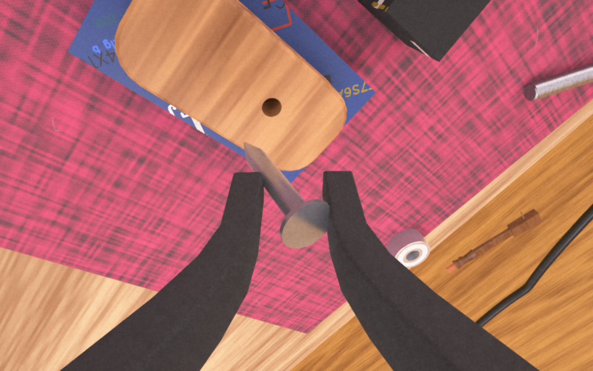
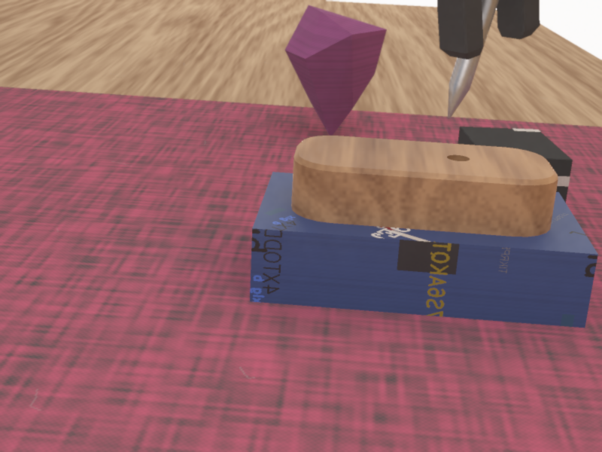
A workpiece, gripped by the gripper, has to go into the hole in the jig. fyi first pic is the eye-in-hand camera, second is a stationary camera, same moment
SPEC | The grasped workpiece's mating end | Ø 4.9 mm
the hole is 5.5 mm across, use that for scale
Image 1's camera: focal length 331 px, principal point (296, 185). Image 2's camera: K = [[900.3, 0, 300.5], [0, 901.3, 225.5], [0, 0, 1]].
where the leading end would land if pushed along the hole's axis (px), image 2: (443, 166)
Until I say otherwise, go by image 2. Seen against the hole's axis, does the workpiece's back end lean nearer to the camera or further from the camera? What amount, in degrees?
10° further
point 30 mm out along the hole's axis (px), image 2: (472, 32)
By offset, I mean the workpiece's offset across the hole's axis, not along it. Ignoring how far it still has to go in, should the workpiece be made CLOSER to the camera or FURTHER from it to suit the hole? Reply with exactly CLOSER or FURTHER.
FURTHER
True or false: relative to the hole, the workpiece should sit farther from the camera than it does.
True
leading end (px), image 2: (449, 117)
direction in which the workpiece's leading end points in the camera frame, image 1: [-0.47, -0.56, 0.69]
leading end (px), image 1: (244, 143)
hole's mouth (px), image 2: (458, 158)
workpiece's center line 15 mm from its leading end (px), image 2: (470, 53)
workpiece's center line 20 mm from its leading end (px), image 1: (279, 187)
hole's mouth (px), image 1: (271, 107)
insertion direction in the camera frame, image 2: [-0.05, 0.94, 0.35]
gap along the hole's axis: 11.7 mm
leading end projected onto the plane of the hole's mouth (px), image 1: (240, 122)
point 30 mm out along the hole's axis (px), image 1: (295, 165)
